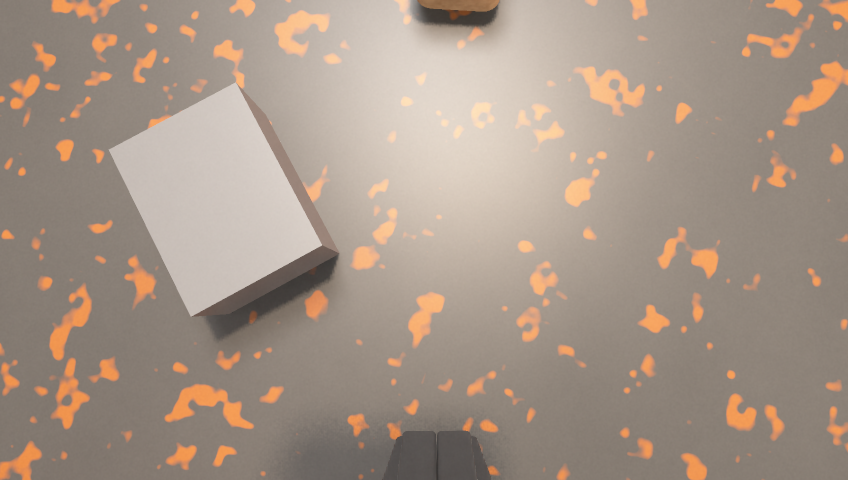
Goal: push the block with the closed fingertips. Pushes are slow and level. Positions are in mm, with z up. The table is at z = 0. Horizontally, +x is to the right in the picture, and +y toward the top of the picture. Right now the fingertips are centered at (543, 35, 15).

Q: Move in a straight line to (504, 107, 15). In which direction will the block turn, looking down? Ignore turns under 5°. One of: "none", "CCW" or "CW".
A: CCW

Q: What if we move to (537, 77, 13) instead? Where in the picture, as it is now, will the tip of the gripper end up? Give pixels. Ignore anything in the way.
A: (413, 297)

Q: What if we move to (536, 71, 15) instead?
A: (407, 324)

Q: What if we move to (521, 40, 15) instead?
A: (345, 460)

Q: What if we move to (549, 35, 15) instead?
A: (464, 479)
